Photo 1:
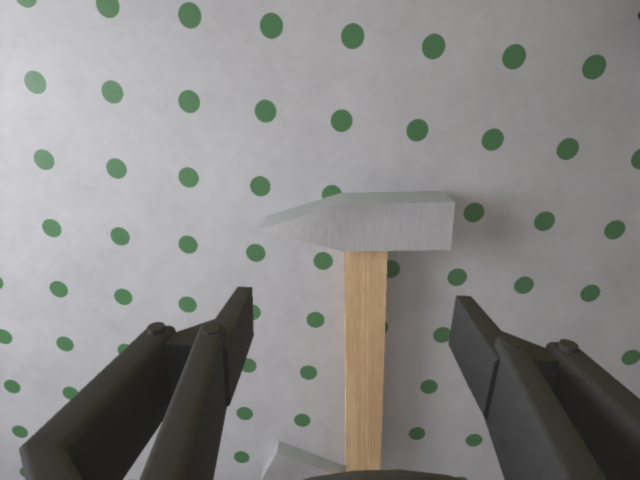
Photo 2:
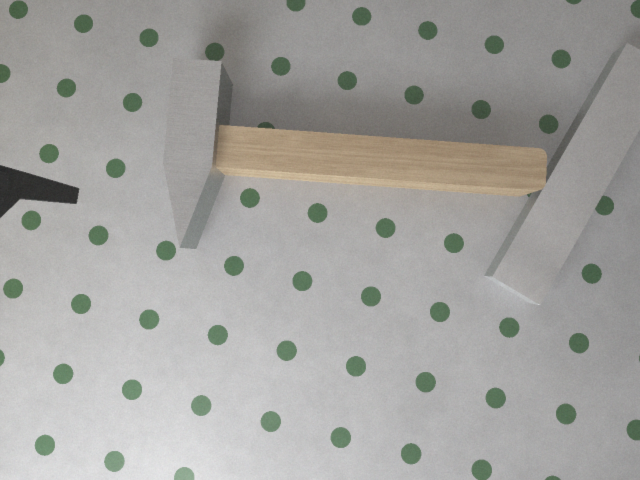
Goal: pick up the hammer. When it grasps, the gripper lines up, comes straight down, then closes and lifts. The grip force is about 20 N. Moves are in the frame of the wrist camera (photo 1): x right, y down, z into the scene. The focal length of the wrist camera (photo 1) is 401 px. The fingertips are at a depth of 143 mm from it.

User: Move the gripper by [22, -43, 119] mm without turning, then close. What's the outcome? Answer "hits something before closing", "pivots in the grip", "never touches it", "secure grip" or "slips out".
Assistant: hits something before closing

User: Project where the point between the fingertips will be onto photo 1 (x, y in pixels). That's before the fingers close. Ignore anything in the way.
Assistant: [371, 216]
